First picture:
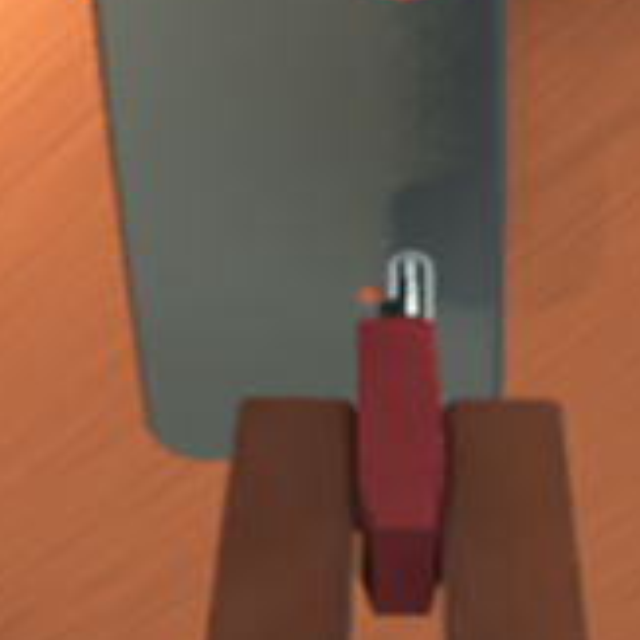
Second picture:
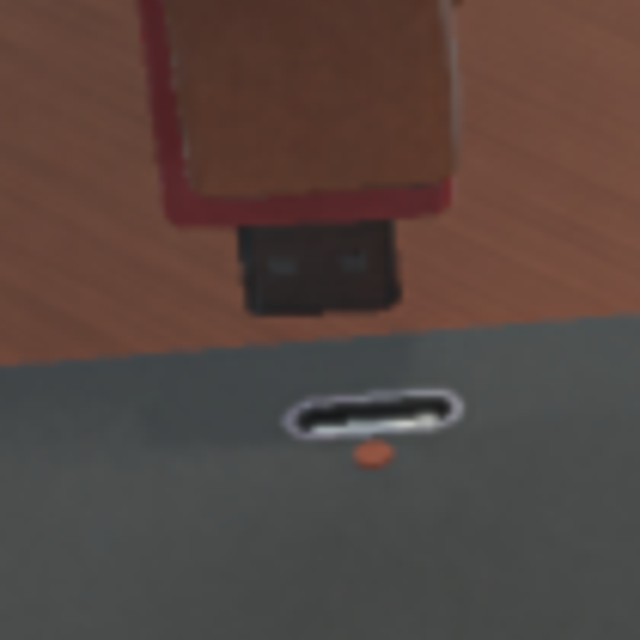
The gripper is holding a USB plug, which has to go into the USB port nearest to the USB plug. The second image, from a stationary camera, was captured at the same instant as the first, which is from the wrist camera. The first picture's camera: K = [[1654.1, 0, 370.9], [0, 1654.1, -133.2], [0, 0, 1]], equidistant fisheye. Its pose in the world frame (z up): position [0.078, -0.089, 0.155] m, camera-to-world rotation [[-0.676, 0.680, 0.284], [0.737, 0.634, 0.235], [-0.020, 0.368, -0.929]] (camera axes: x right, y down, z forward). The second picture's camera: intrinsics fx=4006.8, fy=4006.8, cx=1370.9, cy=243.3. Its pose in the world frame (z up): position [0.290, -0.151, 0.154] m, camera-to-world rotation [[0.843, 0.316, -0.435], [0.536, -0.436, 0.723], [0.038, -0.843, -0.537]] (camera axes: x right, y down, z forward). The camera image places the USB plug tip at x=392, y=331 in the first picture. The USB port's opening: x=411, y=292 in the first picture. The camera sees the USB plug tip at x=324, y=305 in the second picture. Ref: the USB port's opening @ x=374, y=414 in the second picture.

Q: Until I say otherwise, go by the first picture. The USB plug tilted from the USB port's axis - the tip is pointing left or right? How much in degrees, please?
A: left, 2°
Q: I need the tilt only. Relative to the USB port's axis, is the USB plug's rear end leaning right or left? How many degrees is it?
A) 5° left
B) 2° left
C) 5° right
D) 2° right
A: D
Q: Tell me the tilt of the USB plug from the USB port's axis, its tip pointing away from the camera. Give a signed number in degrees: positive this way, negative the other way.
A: -1
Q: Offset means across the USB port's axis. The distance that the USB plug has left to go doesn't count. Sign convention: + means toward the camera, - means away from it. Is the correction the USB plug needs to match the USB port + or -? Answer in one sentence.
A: The correction is -.
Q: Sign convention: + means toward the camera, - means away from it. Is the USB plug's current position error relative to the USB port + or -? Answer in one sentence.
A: The error is +.
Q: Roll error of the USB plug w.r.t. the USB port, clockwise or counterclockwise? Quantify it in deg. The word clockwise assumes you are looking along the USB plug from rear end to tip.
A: clockwise, 2°
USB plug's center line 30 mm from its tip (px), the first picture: x=402, y=563
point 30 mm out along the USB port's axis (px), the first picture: x=411, y=503
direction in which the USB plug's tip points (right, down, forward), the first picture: [-0.01, -0.38, 0.93]
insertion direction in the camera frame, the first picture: [0.02, -0.37, 0.93]
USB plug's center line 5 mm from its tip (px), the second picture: x=315, y=226
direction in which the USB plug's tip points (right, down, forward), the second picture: [-0.04, 0.86, 0.51]
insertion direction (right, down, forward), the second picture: [-0.04, 0.84, 0.54]
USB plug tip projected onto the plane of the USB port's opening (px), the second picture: x=339, y=435
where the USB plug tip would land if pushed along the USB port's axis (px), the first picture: x=393, y=277
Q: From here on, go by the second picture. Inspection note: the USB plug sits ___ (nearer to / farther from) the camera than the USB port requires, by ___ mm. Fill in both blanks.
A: Nearer to, 1.6 mm
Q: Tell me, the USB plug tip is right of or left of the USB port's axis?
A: left
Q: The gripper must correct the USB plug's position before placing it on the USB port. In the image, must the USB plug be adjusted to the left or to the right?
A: To the right
